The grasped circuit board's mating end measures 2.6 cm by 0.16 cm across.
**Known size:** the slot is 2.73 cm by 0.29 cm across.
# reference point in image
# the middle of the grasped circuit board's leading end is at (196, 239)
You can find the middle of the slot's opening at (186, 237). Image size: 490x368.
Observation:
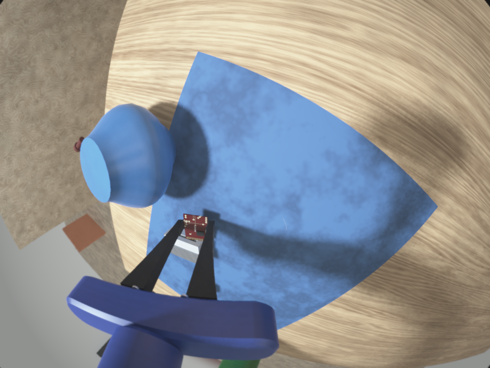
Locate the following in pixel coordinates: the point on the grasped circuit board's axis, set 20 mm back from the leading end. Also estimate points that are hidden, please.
(195, 228)
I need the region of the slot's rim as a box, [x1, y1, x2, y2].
[177, 233, 196, 241]
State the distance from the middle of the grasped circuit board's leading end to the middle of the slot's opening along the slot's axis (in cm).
0.3
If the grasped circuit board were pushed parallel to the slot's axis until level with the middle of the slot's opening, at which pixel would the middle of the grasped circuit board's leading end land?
(196, 241)
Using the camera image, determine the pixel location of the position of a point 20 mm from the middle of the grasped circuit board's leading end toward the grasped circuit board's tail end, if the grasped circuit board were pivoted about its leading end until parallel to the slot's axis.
(195, 226)
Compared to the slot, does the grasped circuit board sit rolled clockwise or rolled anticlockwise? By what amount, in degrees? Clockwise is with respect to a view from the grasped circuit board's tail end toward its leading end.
20° anticlockwise
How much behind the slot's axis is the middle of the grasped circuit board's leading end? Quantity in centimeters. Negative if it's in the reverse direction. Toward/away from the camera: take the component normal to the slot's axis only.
-0.9
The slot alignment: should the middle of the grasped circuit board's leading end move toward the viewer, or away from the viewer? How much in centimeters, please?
0.9 cm away
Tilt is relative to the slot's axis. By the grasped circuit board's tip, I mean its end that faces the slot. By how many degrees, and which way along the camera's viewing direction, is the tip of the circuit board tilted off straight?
10° away from the camera
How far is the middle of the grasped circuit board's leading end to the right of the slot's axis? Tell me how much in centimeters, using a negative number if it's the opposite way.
1.1
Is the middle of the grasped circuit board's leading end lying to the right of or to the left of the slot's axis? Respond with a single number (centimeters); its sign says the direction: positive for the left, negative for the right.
-1.1
